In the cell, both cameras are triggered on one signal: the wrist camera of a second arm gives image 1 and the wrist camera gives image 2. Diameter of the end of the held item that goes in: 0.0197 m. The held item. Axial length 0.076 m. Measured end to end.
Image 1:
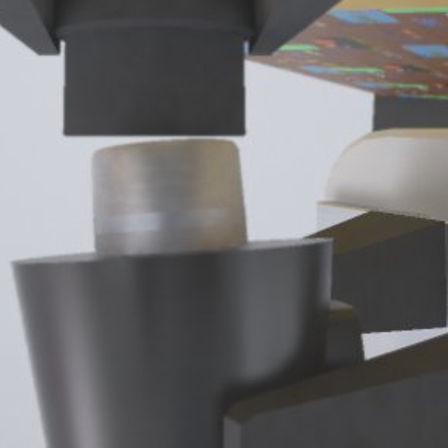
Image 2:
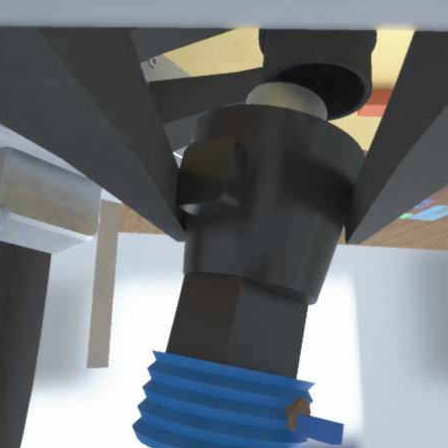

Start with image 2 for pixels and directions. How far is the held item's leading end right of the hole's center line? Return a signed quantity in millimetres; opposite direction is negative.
-6.8

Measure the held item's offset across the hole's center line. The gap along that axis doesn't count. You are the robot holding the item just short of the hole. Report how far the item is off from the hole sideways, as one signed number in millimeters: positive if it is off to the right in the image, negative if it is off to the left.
-6.8 mm

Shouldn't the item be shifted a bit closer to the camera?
Yes

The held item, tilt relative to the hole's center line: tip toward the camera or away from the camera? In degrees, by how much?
0°

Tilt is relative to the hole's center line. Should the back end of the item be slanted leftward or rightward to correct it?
It should be slanted rightward.

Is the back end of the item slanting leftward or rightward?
It slants leftward.
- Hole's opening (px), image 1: [154, 137]
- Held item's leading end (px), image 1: [164, 148]
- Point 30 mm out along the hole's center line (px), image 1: [154, 358]
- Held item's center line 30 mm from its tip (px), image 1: [182, 395]
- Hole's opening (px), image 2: [316, 94]
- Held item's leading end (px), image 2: [287, 105]
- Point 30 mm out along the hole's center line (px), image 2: [314, 213]
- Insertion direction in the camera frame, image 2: [0.05, -0.94, 0.33]
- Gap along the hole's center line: 1.5 mm
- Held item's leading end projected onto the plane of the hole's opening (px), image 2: [287, 100]
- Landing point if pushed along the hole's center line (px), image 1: [164, 137]
